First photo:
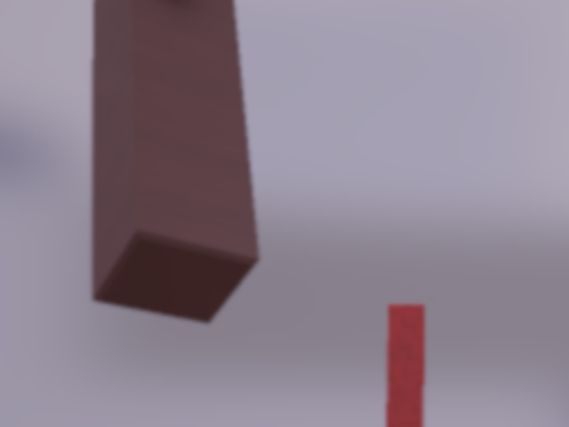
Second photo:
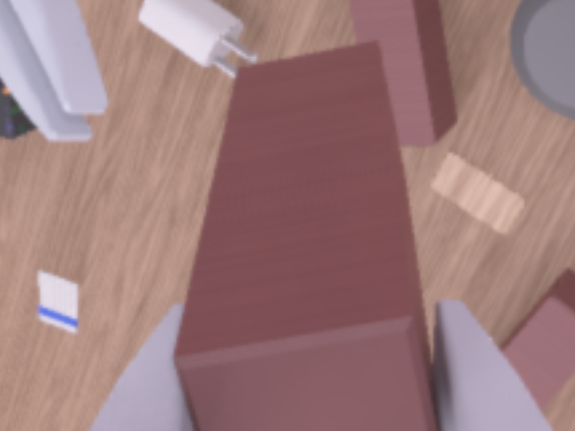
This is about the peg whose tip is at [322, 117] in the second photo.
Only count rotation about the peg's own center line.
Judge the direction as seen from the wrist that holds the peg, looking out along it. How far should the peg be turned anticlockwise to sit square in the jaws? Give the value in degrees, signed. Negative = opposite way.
-11
